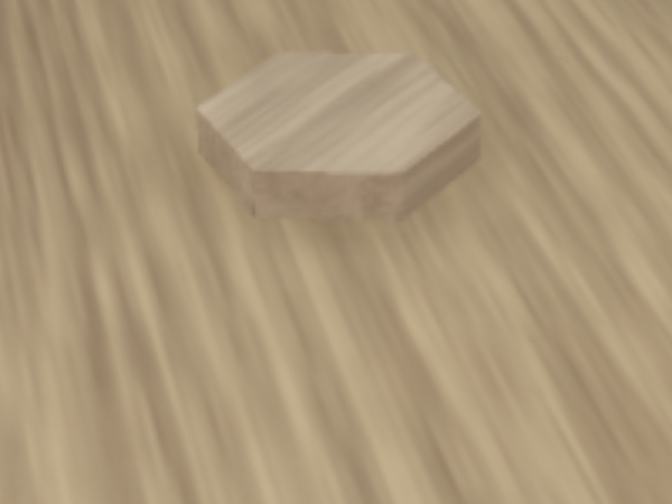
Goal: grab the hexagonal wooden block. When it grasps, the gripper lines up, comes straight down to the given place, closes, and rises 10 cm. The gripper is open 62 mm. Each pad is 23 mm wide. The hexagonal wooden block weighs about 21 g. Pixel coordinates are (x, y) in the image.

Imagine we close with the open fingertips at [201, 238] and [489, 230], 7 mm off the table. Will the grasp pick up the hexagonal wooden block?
No
